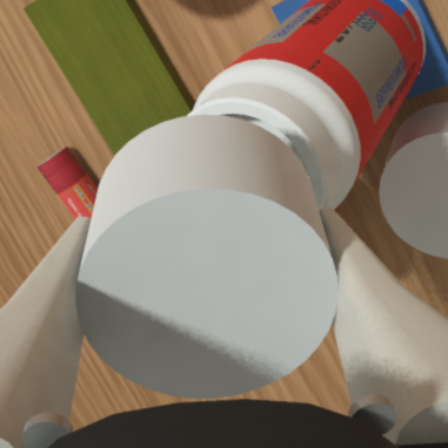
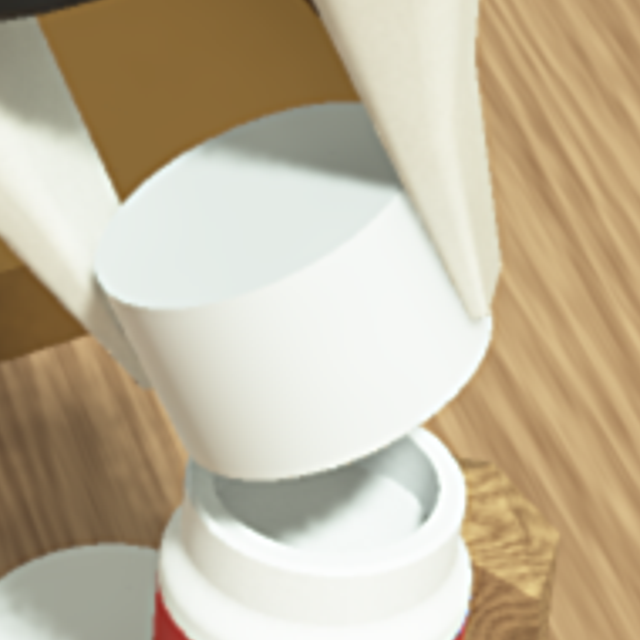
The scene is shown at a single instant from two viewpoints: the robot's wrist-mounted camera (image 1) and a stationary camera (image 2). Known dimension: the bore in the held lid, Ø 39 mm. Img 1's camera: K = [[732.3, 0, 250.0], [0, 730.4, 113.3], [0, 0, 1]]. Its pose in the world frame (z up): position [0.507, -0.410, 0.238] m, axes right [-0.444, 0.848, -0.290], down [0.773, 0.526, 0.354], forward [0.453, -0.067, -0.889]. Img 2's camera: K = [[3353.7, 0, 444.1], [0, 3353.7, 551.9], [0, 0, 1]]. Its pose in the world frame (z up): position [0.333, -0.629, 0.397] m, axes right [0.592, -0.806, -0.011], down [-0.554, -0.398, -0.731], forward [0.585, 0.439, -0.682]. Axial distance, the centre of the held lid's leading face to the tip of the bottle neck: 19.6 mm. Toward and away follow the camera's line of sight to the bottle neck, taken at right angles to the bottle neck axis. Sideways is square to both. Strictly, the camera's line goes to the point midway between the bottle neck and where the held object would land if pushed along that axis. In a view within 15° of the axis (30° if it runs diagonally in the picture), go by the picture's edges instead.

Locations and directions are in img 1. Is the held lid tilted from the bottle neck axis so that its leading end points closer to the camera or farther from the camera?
Farther
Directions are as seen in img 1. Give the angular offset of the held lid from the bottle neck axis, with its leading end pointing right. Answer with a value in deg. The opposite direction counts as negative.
-22
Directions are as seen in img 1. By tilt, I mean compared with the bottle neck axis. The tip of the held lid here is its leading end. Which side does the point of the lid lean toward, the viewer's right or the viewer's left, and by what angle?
The viewer's left, 22°
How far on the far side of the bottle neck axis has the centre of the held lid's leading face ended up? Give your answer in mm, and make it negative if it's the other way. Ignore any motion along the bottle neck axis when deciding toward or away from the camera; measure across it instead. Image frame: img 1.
-2
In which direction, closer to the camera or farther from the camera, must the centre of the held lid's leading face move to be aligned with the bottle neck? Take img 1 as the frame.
Farther
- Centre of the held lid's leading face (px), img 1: (206, 212)
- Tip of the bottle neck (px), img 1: (244, 176)
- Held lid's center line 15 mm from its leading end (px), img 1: (207, 256)
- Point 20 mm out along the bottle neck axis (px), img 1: (204, 223)
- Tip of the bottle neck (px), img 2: (326, 478)
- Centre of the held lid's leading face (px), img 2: (335, 374)
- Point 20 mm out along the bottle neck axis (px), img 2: (340, 360)
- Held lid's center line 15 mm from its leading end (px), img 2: (291, 282)
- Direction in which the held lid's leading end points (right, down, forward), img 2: [0.35, 0.75, 0.55]
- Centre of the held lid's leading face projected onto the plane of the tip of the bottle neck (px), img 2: (322, 489)
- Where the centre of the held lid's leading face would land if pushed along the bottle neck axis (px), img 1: (245, 167)
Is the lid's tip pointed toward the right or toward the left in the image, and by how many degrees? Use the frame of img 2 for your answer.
Toward the right, 27°
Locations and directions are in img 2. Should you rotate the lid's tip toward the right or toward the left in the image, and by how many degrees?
Toward the left, 27°
